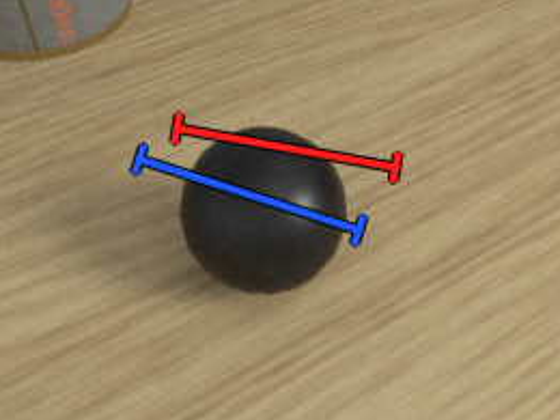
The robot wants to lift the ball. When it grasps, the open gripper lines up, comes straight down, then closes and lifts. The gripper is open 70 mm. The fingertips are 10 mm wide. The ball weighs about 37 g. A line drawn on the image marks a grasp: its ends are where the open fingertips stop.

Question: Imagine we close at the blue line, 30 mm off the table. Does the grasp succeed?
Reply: Yes.
